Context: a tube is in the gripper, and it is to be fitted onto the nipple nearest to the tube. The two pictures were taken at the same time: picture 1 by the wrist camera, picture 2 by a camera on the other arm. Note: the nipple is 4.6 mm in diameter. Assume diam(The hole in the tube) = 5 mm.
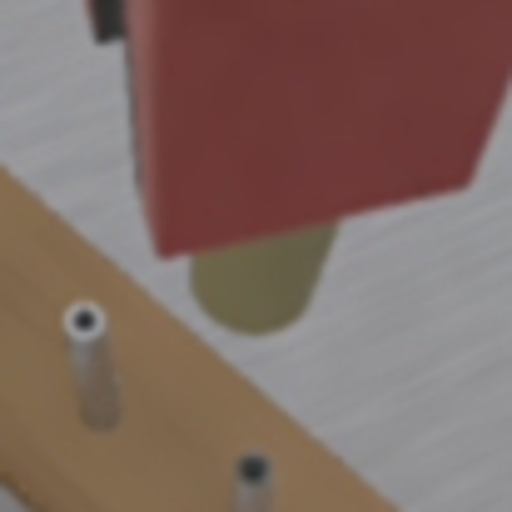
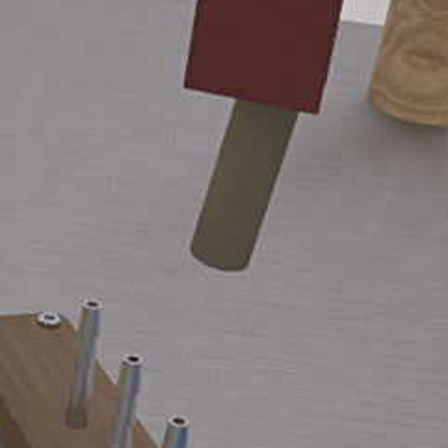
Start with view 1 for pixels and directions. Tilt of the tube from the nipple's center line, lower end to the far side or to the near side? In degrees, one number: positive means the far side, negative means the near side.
-3
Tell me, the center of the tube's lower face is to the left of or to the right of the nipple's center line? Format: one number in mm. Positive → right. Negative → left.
-1.3
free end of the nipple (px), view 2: [179, 421]
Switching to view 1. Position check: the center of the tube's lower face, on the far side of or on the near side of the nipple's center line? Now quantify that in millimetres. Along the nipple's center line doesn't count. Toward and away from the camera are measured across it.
far side, 7.2 mm
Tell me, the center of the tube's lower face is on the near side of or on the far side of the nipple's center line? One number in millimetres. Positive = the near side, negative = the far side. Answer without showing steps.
-7.2
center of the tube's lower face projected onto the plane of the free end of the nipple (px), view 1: [245, 393]
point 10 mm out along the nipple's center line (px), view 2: [188, 370]
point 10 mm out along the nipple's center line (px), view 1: [256, 435]
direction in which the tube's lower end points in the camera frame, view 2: [-0.26, 0.86, 0.45]
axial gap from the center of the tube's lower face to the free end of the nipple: 27.9 mm
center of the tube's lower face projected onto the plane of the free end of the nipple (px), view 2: [192, 402]
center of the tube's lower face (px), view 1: [251, 277]
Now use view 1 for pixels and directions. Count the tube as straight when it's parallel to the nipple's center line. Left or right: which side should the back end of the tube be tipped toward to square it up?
Left
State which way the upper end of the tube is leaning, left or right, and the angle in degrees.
Right, 6 degrees
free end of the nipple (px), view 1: [253, 468]
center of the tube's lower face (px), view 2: [218, 257]
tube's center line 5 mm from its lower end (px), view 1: [259, 250]
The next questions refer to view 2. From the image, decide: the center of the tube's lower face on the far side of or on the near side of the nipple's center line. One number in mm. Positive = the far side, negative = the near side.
7.1
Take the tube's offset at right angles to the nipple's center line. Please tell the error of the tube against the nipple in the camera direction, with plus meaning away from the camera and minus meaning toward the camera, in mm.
+7.1 mm
